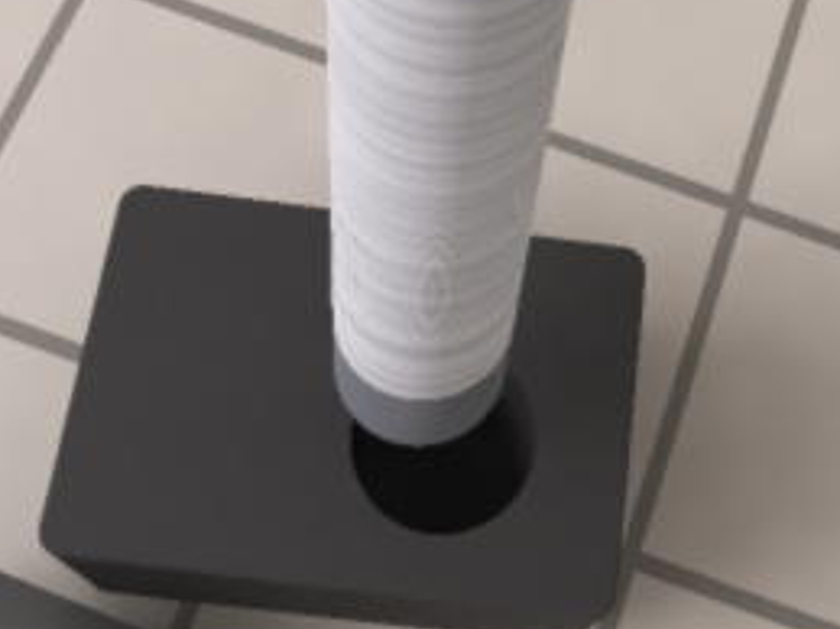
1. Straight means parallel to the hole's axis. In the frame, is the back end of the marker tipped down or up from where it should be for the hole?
up
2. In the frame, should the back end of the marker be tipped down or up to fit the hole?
down
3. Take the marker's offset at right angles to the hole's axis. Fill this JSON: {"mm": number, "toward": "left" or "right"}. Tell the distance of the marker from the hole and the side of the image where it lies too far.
{"mm": 3.0, "toward": "left"}
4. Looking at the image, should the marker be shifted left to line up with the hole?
No
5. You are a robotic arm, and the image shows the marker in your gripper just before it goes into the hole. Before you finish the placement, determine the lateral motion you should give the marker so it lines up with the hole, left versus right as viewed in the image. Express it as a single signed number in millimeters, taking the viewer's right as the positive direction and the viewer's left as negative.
+3.0 mm
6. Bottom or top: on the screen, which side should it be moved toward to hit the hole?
bottom
